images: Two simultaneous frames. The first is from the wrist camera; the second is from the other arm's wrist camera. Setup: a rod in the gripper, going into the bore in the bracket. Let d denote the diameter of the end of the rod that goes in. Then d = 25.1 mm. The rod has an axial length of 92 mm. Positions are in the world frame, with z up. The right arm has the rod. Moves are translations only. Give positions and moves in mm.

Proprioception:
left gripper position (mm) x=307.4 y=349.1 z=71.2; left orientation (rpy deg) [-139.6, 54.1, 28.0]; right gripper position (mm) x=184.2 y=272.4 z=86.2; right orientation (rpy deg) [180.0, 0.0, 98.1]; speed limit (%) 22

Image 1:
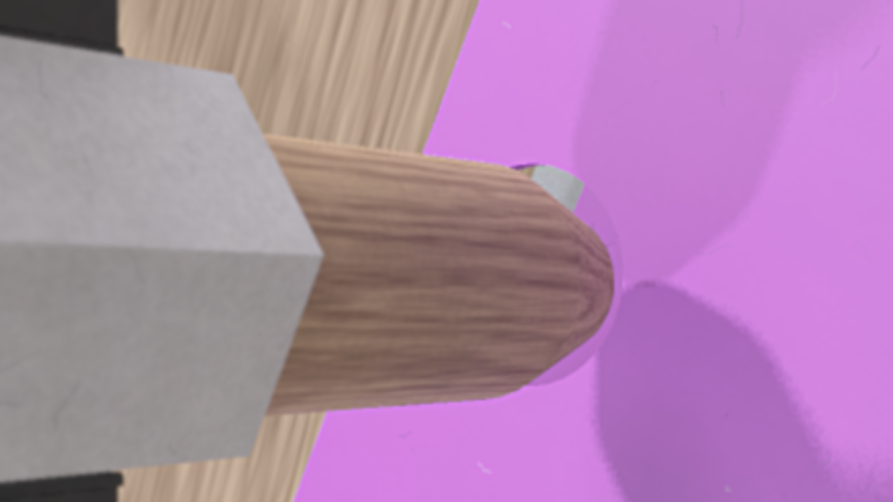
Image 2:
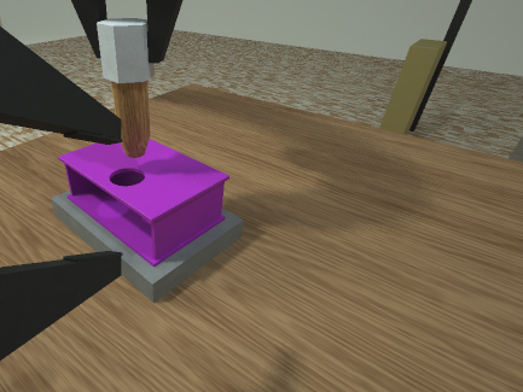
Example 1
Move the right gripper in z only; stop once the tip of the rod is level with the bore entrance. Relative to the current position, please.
x=0.0 y=0.0 z=-14.2
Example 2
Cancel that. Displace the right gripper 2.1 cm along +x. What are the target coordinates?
x=205.2 y=272.4 z=86.2
